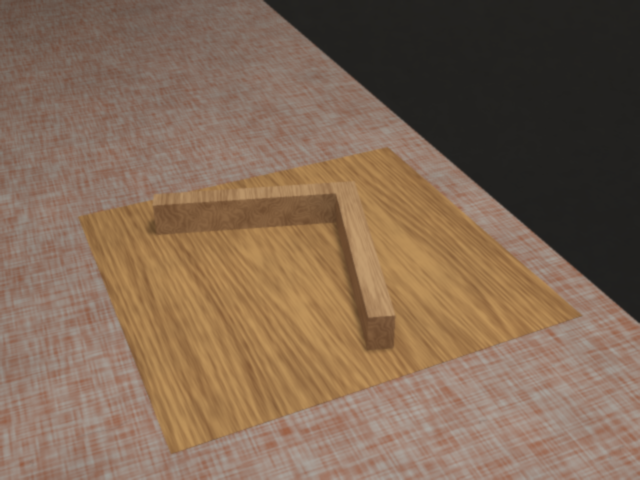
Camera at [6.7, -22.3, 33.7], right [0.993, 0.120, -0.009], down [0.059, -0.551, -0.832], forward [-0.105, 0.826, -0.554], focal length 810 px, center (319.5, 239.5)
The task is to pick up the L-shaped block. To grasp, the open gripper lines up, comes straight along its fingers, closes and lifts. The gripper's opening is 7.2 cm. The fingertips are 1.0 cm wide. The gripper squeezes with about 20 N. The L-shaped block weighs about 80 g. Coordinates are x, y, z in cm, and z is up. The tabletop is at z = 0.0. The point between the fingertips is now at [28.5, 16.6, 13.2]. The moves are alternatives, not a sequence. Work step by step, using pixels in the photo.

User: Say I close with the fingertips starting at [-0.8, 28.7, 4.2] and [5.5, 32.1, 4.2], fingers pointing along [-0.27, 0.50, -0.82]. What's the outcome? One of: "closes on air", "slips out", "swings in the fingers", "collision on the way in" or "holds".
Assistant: Open fingertips: [305, 186] and [394, 168]
Their height above the table: 4.2 cm
Way in: clear.
Between the pads: nothing. They close 1.6 cm short of it.
Answer: closes on air

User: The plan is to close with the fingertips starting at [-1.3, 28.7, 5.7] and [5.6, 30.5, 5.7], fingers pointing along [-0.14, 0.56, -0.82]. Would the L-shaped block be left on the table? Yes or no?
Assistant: Open fingertips: [297, 167] and [395, 160]
Their height above the table: 5.7 cm
Way in: clear.
Between the pads: nothing. They close 3.5 cm short of it.
Answer: Yes

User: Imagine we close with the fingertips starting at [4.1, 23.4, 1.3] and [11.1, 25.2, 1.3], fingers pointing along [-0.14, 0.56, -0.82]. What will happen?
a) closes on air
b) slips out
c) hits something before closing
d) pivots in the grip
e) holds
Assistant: Open fingertips: [365, 264] and [467, 256]
Their height above the table: 1.3 cm
Way in: a finger hits the L-shaped block at [369, 260].
Answer: c

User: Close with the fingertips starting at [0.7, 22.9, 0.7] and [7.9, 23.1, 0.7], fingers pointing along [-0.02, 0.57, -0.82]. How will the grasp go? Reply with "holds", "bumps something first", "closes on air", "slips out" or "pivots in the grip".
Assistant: Open fingertips: [315, 272] and [420, 277]
Their height above the table: 0.7 cm
Way in: clear.
The fingers overlap it by 2.7 cm from their tips.
Width at the pads: 2.1 cm
Once gripped, the pads press on it about 5° from head-on.
Weight: about 80 g
Center of mass: [305, 233]
The pads can hold that.
Answer: holds

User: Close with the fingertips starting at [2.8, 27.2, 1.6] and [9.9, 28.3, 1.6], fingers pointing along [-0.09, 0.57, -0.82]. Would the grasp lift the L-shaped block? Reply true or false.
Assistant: Open fingertips: [352, 229] and [450, 226]
Their height above the table: 1.6 cm
Way in: a finger hits the L-shaped block at [354, 226].
Answer: false
